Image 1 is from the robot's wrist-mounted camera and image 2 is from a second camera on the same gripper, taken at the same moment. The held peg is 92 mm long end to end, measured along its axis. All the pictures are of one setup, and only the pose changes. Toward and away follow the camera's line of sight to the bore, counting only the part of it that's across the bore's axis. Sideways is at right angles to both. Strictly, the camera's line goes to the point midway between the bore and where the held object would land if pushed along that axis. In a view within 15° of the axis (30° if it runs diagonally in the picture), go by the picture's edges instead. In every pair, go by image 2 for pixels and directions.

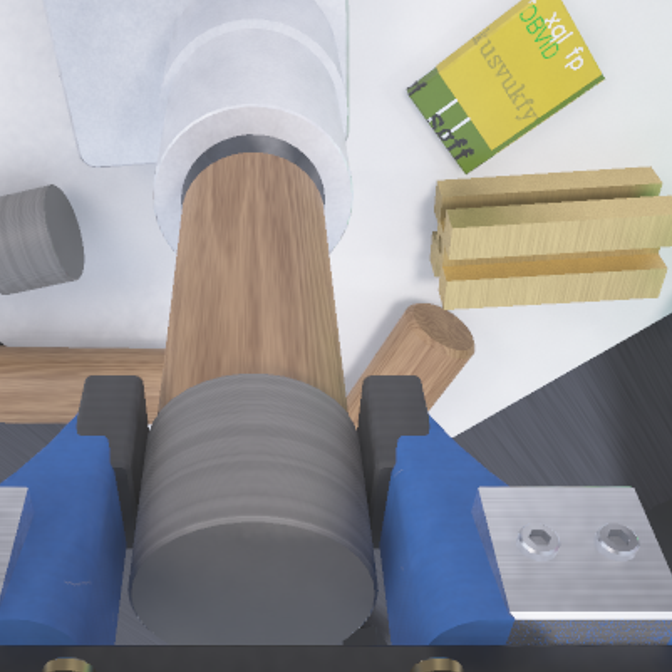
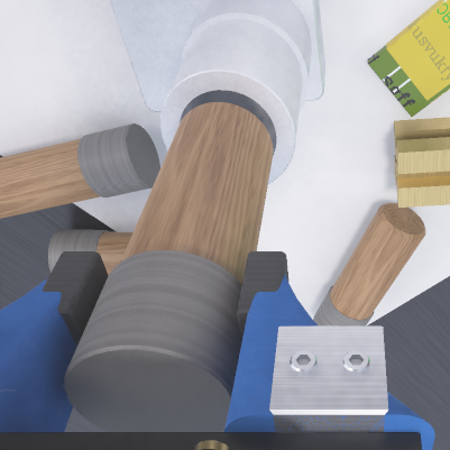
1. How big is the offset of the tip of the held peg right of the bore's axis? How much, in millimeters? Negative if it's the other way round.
0.0
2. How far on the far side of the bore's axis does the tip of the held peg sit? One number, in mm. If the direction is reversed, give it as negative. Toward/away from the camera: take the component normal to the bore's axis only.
0.0
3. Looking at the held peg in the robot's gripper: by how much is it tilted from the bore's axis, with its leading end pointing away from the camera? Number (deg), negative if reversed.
0
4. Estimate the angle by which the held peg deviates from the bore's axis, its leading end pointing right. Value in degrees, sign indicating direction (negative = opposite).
0
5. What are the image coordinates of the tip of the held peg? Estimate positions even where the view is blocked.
(226, 143)
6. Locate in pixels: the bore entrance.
(228, 136)
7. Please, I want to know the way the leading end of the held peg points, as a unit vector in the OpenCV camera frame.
[0.00, -0.70, 0.72]
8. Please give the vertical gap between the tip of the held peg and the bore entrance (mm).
4.5 mm

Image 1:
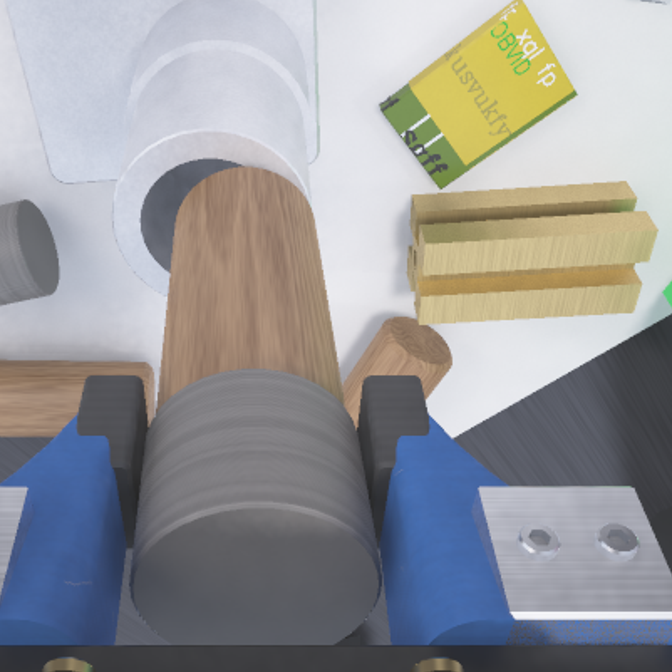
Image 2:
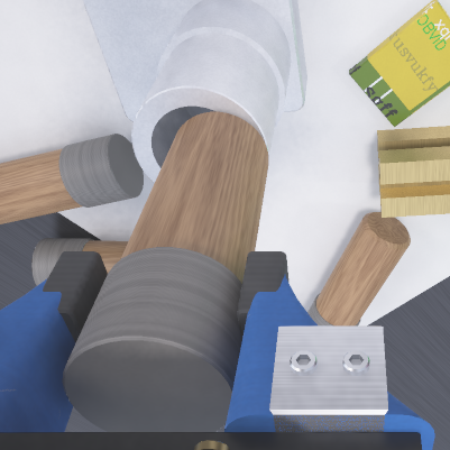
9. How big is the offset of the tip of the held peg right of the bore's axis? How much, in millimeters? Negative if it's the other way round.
6.2
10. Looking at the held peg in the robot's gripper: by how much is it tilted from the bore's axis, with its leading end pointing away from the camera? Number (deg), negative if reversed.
3
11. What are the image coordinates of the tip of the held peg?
(222, 153)
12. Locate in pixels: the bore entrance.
(200, 151)
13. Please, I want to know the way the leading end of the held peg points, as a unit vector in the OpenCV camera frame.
[-0.02, -0.66, 0.75]
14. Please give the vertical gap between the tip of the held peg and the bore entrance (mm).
0.8 mm

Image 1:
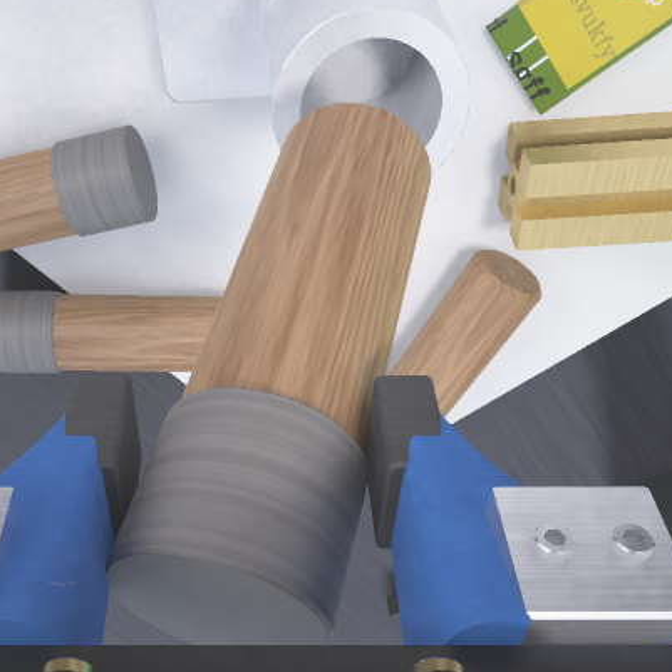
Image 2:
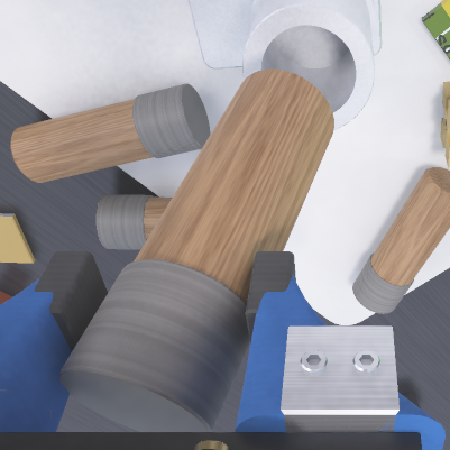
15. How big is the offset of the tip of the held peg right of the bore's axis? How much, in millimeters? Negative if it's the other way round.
-4.8
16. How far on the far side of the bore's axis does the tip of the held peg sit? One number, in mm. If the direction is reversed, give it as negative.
1.2
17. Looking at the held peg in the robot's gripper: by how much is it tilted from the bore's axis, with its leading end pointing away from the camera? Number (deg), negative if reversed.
-14
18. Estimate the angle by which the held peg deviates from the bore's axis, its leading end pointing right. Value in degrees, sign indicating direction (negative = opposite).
13
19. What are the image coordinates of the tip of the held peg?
(287, 110)
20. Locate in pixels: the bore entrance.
(308, 74)
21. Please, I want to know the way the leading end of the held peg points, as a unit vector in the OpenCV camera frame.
[0.26, -0.80, 0.54]
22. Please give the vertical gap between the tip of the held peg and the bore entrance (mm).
23.0 mm

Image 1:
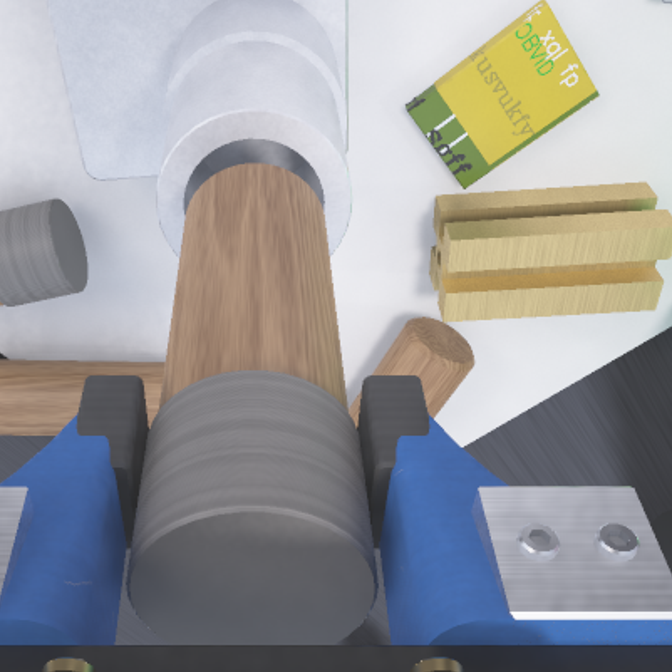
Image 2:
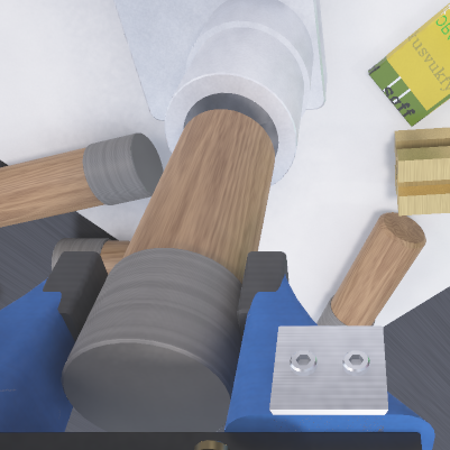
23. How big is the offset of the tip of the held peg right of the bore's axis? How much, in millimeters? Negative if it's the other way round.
0.4
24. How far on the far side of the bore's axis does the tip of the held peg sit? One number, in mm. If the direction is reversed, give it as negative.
0.3
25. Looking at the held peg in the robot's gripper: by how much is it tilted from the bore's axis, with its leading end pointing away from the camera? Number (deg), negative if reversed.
0
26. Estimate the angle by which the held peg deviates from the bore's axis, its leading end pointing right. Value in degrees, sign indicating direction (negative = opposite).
0
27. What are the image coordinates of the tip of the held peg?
(228, 151)
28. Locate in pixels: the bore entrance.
(231, 138)
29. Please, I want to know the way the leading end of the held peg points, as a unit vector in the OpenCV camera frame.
[0.01, -0.67, 0.74]
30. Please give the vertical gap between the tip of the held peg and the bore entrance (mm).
7.2 mm
